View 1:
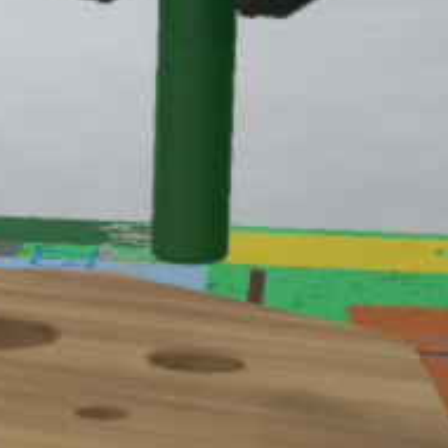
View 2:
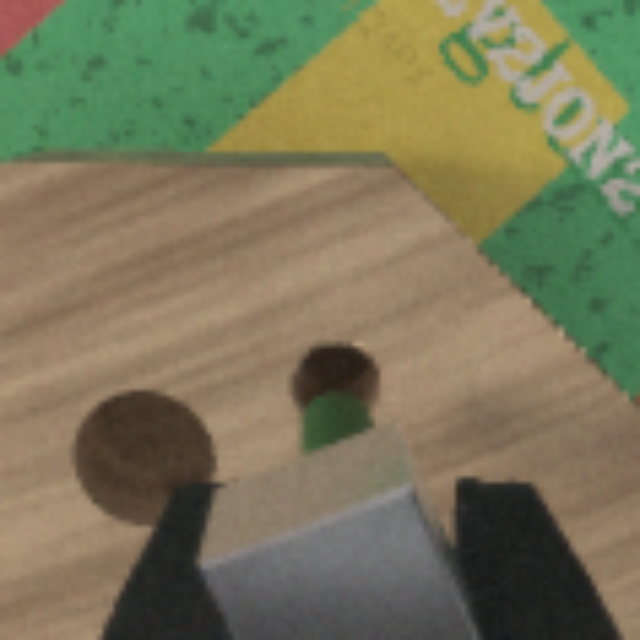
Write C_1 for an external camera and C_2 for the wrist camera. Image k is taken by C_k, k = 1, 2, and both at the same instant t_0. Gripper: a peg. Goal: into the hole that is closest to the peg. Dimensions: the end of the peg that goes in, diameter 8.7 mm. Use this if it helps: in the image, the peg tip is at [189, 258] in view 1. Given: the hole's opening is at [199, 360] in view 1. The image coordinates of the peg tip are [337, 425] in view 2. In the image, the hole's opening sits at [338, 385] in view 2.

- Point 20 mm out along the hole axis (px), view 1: [205, 187]
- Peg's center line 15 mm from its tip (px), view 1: [193, 126]
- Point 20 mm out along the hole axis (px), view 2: [340, 427]
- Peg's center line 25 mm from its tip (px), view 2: [340, 490]
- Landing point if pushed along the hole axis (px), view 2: [335, 400]
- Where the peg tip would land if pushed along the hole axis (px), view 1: [185, 362]

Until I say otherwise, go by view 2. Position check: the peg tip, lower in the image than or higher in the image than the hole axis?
Lower

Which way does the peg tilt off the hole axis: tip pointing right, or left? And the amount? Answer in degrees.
0°

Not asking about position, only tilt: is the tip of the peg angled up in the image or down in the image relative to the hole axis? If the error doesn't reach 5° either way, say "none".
none
